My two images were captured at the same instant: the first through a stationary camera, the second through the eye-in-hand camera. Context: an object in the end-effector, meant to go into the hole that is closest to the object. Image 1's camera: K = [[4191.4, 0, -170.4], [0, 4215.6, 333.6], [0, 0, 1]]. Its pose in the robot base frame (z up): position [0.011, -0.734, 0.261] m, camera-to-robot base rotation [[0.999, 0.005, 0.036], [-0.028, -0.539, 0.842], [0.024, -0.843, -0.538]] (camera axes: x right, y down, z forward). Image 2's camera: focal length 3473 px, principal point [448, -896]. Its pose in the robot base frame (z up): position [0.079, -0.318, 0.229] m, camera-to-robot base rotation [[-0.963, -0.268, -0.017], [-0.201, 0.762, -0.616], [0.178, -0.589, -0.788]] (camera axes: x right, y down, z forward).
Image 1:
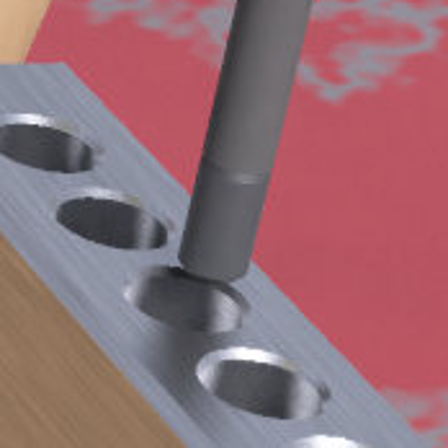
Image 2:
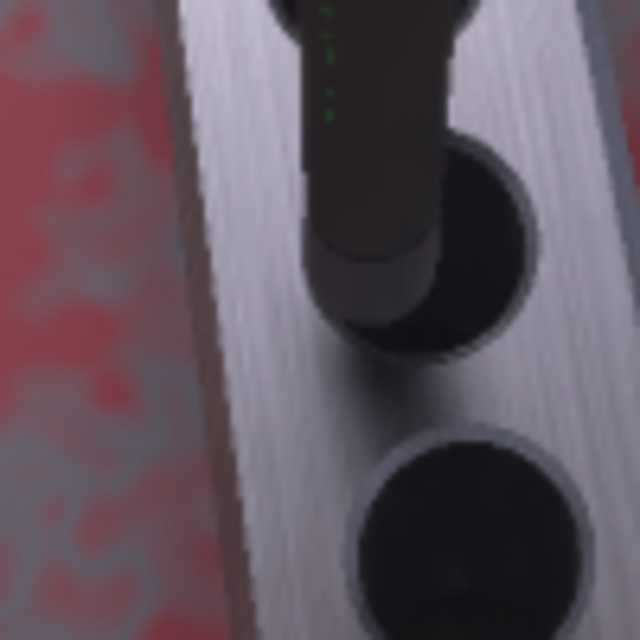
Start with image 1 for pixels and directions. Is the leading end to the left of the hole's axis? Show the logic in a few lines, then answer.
Leading end at [210, 271], hole at [186, 298]
Gap along the axis ≈ 2.2 mm
Pushed straight in, it lands at [205, 291]
Its miss has a component of 16.8 px right
Scale that way ≈ 10.21 px/mm
Offset = 16.8 / 10.21 = 1.6 mm
Final answer: No
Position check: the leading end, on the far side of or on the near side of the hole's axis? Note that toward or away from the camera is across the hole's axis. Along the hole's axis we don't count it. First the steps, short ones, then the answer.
Image 1: leading end at [210, 271], hole at [186, 298]
Image 2: leading end at [370, 262], hole at [419, 243]
Let g be the gap along the axis, d the offset away from image 1's camera, and s the offset to the right in image 1
s ≈ 1.6 mm
In image 1 it looks 3.2 mm out along the axis: 0.9 g + 0.44 d = 3.2
In image 2 it looks -0.9 mm out along the axis: 0.29 g - 0.85 d + 0.43 s = -0.9
Solving: g = 2.3 mm, d = 2.6 mm
Final answer: Far side
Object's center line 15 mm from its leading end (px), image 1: [243, 135]
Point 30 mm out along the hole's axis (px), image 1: [258, 22]
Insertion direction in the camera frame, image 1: [-0.19, 0.86, 0.47]
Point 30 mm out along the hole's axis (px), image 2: [415, 48]
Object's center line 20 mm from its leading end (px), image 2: [373, 138]
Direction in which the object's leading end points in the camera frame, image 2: [-0.03, 0.58, 0.82]
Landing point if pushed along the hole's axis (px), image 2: [371, 275]
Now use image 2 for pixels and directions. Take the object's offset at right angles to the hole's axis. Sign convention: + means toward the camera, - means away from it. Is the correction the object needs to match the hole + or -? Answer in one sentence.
The correction is -.
